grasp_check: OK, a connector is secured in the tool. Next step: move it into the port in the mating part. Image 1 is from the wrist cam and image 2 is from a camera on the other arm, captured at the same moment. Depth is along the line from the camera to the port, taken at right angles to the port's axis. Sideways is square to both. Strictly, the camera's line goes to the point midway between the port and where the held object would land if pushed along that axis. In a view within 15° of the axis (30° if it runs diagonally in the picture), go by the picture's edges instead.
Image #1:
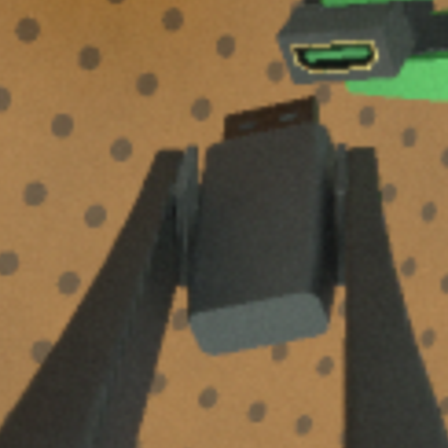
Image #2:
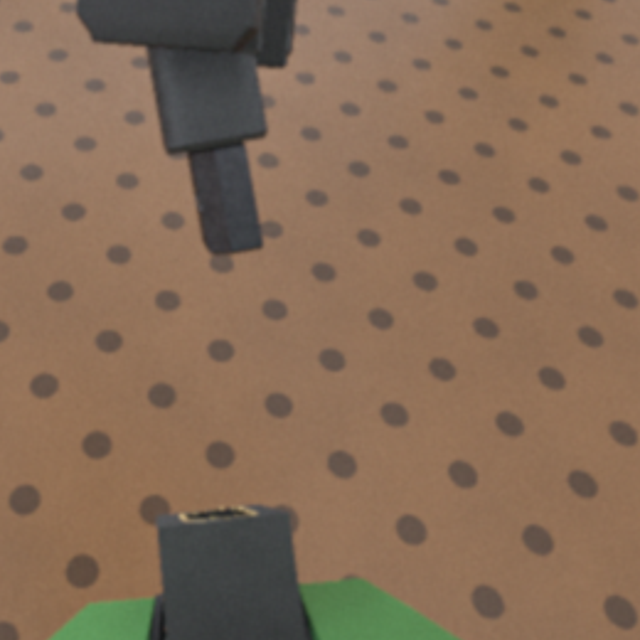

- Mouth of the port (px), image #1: (335, 57)
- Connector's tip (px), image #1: (274, 115)
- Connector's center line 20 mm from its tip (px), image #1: (267, 202)
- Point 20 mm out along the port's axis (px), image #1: (290, 128)
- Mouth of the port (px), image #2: (214, 514)
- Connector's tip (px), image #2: (230, 245)
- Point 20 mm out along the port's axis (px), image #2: (188, 273)
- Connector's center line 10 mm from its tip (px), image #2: (210, 136)
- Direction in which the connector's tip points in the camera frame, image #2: [0.18, 0.98, 0.00]
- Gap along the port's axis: 22.2 mm
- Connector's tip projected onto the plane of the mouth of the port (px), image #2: (263, 508)
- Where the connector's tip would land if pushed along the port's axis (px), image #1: (325, 36)

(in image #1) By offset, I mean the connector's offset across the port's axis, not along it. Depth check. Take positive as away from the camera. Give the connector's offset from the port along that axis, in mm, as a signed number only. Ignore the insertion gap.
-2.6

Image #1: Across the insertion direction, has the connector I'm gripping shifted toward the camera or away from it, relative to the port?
It has shifted toward the camera.

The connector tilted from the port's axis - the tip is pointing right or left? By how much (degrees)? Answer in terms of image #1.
17° left

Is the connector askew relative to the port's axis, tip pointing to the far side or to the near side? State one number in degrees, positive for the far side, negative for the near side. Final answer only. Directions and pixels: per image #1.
10

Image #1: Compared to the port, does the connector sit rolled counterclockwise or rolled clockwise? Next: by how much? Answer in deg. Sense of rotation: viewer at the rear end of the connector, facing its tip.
2° clockwise

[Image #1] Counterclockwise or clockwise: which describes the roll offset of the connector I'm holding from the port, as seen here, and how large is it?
Clockwise, 2°.

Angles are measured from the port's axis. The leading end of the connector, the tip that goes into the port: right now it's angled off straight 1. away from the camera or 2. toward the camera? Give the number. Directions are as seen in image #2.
1

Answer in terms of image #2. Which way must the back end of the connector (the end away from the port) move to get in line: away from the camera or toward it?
Away from the camera
